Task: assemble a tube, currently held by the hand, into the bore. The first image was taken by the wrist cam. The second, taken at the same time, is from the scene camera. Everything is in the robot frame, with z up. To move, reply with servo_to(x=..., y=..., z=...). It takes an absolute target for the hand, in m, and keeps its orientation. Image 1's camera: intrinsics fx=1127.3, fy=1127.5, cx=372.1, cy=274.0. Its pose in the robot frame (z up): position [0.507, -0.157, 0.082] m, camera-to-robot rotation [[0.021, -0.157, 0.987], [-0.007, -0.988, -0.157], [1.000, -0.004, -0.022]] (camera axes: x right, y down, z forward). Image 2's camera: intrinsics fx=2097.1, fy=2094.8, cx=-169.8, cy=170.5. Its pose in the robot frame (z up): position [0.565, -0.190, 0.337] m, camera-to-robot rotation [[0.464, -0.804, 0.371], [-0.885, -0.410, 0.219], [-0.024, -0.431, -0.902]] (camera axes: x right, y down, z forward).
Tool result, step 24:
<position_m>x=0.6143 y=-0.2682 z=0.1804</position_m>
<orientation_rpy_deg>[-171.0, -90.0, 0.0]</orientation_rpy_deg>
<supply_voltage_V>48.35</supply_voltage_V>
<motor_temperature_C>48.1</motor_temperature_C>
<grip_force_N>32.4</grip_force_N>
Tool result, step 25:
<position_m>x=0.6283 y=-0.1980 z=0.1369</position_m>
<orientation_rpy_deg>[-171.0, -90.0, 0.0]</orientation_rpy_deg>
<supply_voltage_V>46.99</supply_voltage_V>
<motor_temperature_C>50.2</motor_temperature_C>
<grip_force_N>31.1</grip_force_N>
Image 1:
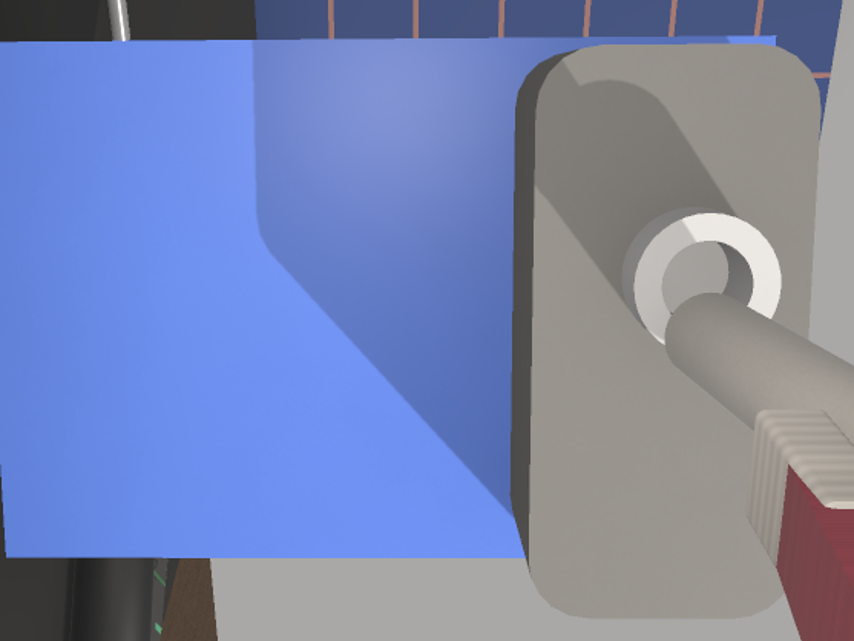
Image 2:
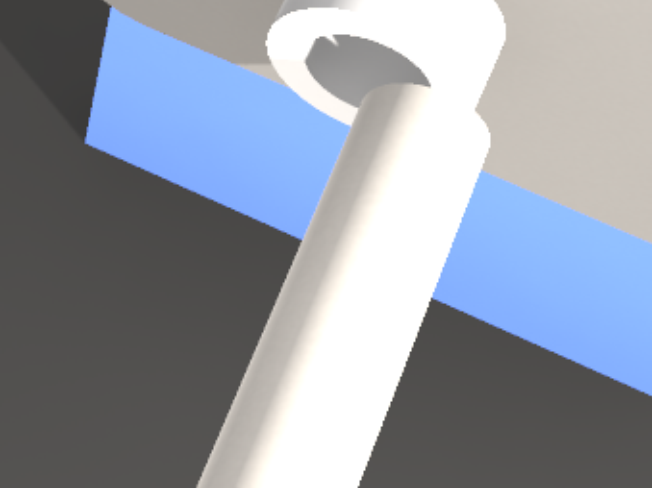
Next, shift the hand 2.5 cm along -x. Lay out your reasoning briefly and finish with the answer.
Now at x=0.6283 y=-0.1980 z=0.1369
Move by x=-0.0250 y=0.0000 z=0.0000
x: 0.6283 - 0.0250 = 0.6033
y: -0.1980 + 0.0000 = -0.1980
z: 0.1369 + 0.0000 = 0.1369
=> servo_to(x=0.6033, y=-0.1980, z=0.1369)
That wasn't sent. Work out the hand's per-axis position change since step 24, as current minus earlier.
x=0.0140 y=0.0702 z=-0.0435
